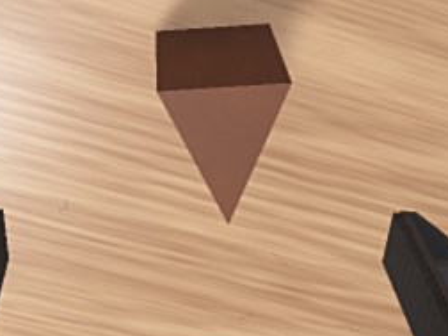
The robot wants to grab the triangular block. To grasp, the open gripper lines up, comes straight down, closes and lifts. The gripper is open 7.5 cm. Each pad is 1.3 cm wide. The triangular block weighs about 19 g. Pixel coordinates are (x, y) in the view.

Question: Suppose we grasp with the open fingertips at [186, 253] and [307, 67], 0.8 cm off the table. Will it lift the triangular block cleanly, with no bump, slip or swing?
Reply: No.
